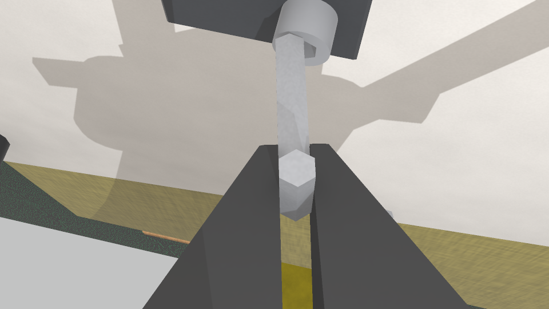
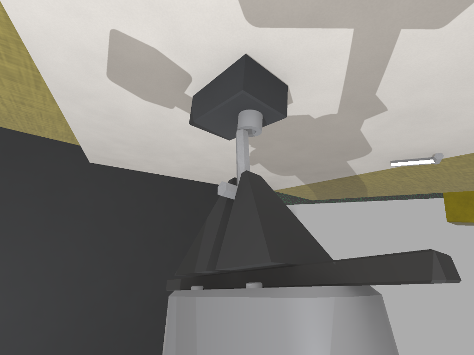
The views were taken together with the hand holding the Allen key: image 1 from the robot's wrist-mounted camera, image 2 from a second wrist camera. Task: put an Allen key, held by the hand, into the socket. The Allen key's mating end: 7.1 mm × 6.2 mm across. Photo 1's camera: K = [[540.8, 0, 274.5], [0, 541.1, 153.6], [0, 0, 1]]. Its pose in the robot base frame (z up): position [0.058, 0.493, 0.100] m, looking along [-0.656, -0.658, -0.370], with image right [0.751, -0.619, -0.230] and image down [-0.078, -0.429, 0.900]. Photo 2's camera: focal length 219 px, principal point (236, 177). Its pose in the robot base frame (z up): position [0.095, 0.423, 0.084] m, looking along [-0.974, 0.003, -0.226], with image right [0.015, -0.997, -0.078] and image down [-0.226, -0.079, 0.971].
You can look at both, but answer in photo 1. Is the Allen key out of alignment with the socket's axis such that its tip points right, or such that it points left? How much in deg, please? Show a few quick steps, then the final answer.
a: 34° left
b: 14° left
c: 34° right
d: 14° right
Tip at (289, 42)
30 mm back along its center line: (294, 163)
If it were straight, that would be at (256, 164)
The difference has a component of 35.6 px right
At about 5.01 px/mm, that's 35.6 / 5.01 = 7.1 mm
Its rear end leans asin(7.1 / 30) = 14° that way, so its tip points left
Answer: b

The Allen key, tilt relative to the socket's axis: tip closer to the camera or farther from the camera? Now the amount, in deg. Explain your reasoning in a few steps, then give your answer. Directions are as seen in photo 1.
If it were straight, the Allen key would be seen about 57° from end-on
It's seen about 51° from end-on
Its rear end leans 57 - 51 = 6° closer to the camera, so its tip points farther from the camera
Answer: Farther, 6°

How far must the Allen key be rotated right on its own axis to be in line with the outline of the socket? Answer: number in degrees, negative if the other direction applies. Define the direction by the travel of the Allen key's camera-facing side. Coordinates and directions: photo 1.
2

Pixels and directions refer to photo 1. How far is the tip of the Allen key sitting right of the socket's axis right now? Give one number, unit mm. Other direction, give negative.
-2.9

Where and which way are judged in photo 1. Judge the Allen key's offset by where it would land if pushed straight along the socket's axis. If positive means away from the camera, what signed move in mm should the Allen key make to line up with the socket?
+3.0 mm
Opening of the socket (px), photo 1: (300, 49)
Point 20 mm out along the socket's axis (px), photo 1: (281, 126)
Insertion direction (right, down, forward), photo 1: [0.23, -0.90, 0.37]
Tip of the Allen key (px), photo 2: (241, 132)
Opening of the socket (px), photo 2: (249, 131)
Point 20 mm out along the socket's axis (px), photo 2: (247, 166)
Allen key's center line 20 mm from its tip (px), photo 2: (243, 163)
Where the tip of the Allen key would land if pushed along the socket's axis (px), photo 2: (241, 131)
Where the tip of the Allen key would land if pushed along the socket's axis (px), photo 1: (290, 38)
